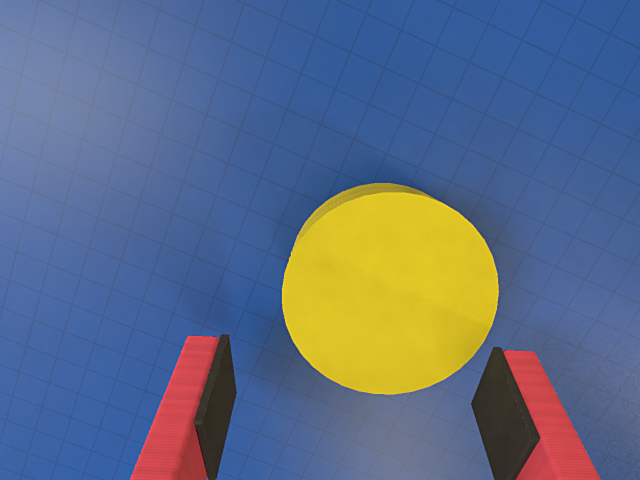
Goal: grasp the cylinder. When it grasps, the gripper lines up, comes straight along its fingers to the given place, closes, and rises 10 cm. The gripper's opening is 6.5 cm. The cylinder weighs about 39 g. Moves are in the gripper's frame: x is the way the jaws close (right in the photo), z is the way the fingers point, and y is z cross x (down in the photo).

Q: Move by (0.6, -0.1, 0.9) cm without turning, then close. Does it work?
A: Yes.

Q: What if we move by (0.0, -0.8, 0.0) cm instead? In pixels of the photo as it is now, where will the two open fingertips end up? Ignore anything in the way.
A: (230, 343) and (488, 355)
